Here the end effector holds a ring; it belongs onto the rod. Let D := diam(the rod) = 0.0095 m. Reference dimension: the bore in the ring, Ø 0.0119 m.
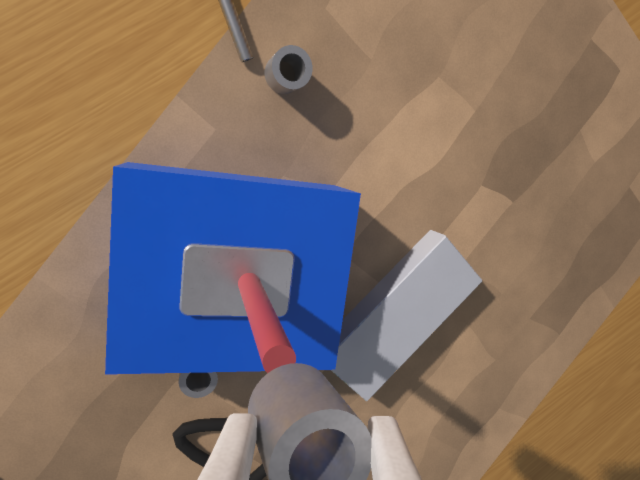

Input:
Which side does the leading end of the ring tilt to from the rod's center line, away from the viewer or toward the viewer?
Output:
Away
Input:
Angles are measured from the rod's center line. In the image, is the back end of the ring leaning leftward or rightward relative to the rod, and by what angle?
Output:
Rightward, 4°
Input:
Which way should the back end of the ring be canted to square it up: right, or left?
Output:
It should be canted left.
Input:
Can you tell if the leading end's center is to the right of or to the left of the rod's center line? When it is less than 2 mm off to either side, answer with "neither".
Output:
neither
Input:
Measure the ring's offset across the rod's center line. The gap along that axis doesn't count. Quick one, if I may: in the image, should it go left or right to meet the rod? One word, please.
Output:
right
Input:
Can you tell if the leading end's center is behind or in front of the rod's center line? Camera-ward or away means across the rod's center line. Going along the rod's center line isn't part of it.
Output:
In front
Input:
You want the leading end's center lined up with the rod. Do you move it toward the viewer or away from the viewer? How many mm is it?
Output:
Away, 5 mm
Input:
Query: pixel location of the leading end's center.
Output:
(291, 404)
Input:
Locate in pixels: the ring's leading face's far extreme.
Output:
(305, 441)
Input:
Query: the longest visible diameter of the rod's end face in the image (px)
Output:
35 px
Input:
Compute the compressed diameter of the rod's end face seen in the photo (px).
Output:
30 px
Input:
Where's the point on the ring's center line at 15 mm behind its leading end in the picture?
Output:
(311, 442)
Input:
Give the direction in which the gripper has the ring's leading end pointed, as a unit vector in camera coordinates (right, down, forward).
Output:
[-0.31, -0.09, 0.94]
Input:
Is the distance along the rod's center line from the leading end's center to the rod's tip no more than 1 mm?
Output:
No
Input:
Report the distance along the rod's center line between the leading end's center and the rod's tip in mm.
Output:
28 mm
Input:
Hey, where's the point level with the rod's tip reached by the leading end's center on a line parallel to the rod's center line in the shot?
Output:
(269, 346)
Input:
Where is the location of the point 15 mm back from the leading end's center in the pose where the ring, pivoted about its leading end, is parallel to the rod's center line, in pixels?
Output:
(308, 452)
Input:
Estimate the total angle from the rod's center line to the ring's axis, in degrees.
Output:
7°
